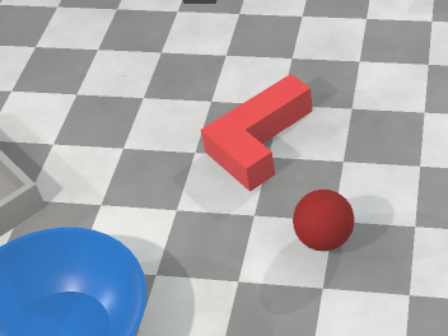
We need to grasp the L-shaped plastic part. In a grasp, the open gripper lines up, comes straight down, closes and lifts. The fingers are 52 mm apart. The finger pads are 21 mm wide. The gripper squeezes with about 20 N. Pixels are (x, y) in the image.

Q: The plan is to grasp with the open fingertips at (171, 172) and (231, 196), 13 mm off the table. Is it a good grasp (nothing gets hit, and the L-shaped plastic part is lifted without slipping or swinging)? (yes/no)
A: no
